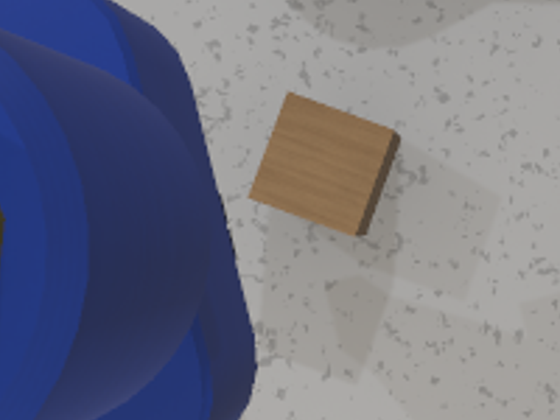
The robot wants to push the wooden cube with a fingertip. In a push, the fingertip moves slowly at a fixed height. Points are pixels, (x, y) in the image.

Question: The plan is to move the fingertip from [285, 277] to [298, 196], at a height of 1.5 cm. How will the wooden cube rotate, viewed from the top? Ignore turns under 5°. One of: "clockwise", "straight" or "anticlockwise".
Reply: clockwise
